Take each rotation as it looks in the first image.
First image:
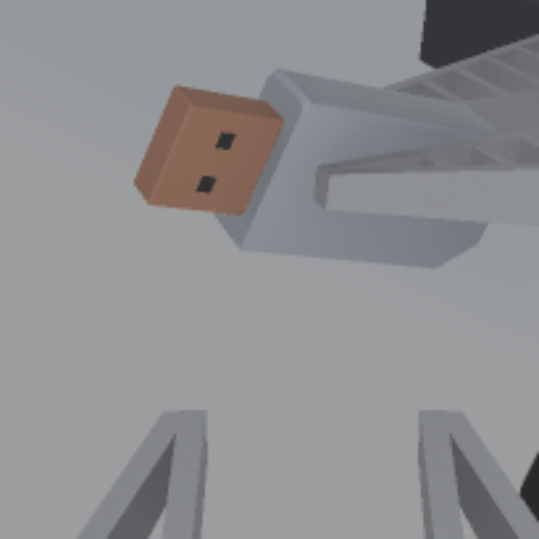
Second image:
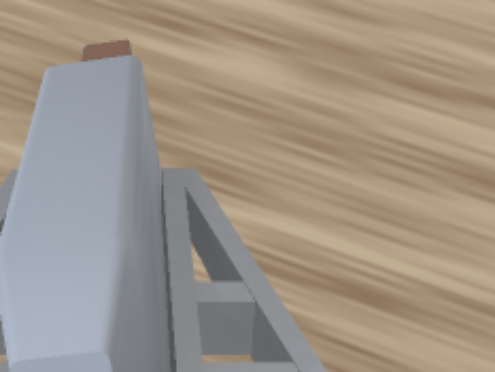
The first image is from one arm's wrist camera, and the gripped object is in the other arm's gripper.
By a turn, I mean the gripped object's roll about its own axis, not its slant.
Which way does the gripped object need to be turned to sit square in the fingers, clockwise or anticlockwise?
Anticlockwise
